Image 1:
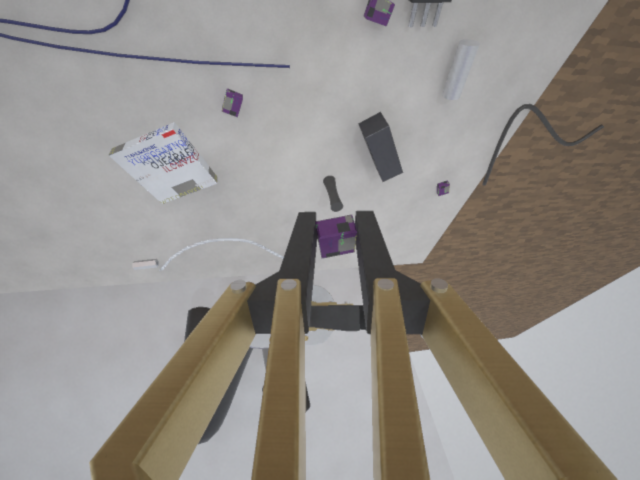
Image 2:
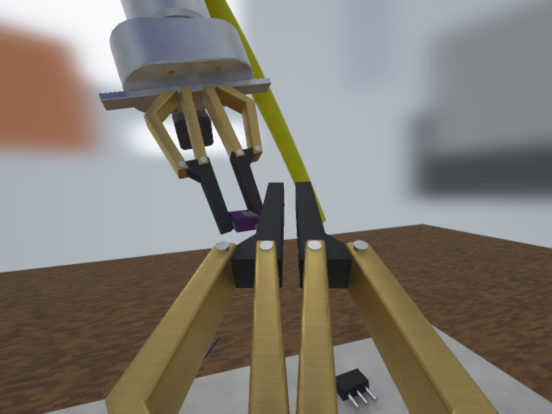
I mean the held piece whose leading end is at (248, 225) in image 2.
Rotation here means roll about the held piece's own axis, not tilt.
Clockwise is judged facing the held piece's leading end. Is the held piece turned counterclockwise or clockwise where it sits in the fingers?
clockwise
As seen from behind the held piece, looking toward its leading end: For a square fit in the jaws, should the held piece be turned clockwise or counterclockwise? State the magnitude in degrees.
11° clockwise
